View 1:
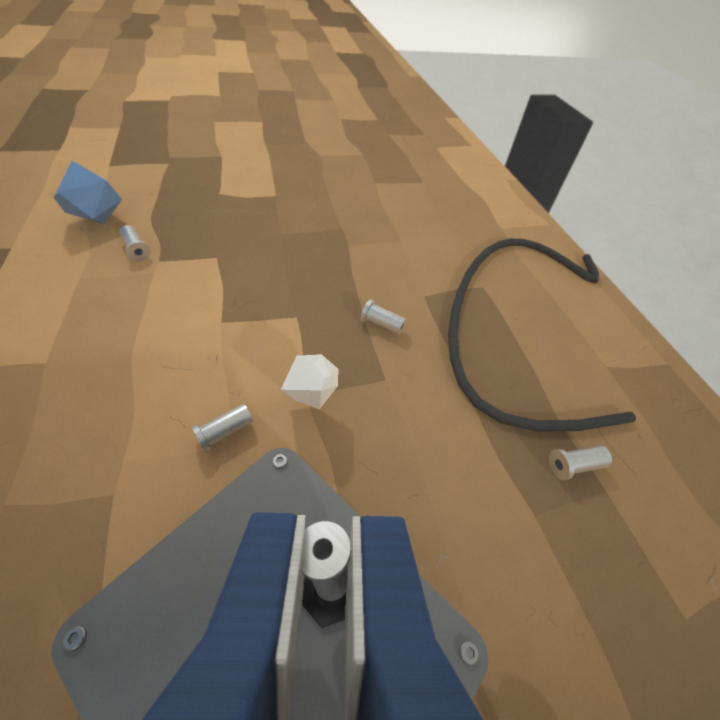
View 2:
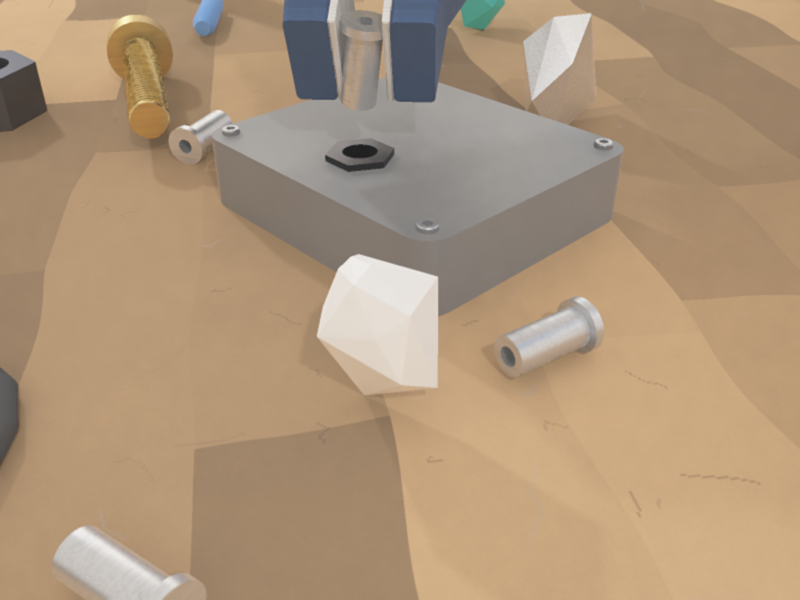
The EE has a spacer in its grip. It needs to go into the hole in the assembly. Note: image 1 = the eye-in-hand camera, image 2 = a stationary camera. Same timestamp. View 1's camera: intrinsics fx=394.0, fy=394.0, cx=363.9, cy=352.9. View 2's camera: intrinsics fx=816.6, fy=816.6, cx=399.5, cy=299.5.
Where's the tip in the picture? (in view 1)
(331, 581)
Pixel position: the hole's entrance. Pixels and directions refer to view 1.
(330, 588)
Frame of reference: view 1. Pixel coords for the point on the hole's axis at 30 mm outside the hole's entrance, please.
(334, 563)
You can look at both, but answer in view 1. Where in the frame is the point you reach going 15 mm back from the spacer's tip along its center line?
(325, 557)
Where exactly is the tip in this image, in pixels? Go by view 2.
(358, 101)
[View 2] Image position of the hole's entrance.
(359, 151)
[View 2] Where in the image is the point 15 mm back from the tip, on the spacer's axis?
(363, 40)
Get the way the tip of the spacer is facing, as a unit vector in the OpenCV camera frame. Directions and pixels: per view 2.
[-0.11, 0.74, 0.66]
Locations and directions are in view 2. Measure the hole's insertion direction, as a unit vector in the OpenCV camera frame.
[0.00, 0.83, 0.55]
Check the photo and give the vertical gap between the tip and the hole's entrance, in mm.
12.3 mm
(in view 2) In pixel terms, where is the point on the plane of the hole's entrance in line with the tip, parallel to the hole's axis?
(359, 150)
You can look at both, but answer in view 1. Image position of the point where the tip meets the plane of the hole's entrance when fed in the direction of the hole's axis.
(330, 589)
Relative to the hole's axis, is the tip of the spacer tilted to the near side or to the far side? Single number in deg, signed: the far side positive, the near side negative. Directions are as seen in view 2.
9
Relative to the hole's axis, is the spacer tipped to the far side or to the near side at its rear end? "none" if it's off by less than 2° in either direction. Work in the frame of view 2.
Near side
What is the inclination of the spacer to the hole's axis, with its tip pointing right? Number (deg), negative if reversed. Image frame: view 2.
-6
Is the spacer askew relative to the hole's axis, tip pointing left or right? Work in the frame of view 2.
Left
